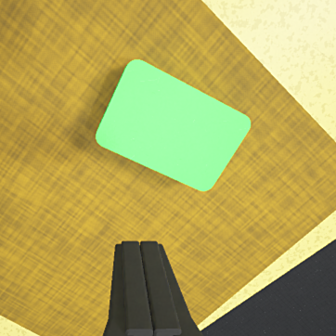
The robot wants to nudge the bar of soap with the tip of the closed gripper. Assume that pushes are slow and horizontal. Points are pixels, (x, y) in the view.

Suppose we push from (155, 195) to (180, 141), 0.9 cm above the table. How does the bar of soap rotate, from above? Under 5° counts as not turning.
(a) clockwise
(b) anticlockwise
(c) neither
b
